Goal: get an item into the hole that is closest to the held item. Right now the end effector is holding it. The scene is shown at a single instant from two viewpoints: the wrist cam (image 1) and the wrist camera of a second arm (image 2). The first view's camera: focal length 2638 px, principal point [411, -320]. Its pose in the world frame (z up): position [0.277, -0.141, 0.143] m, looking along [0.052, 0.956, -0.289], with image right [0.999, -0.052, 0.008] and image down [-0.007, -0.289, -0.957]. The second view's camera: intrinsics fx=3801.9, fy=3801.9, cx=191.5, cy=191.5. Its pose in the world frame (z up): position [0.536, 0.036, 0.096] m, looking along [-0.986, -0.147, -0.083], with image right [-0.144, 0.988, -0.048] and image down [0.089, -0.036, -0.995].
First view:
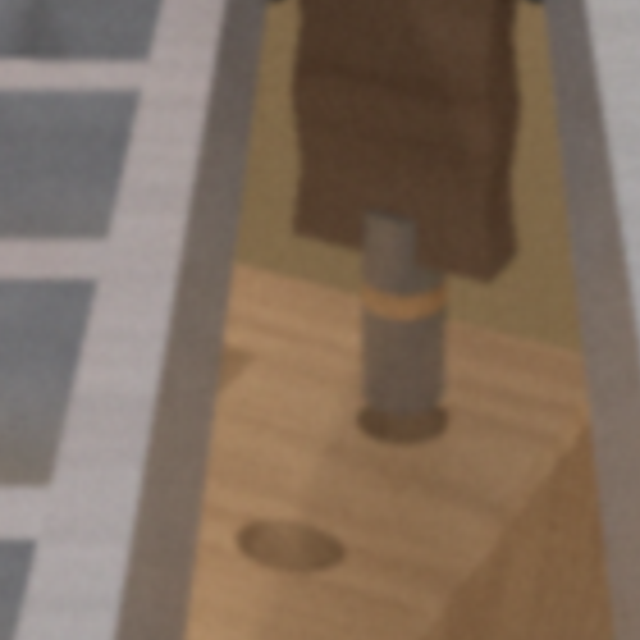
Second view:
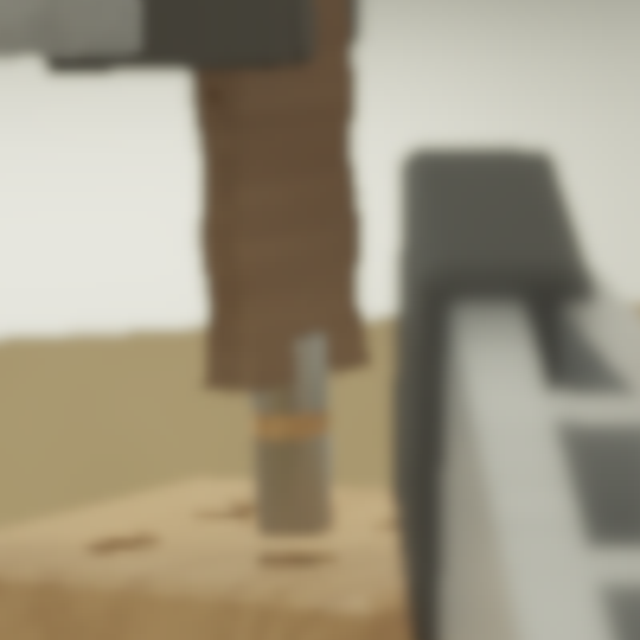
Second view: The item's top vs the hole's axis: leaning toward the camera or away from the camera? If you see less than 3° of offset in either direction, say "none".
none
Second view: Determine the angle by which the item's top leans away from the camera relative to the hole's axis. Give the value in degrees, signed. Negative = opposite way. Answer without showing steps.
0
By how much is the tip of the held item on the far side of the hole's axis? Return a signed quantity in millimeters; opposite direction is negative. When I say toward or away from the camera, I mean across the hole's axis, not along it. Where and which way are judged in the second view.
0.0
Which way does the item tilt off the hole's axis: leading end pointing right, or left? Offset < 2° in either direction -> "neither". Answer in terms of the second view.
neither
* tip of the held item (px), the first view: [403, 392]
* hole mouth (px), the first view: [402, 418]
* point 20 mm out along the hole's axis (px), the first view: [405, 130]
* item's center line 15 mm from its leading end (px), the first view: [404, 177]
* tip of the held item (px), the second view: [295, 531]
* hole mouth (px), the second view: [296, 558]
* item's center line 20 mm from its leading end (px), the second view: [281, 237]
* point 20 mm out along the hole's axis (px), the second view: [283, 264]
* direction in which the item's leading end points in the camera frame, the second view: [0.05, 1.00, 0.08]
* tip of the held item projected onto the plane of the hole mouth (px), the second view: [296, 558]
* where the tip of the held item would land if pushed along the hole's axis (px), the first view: [402, 418]
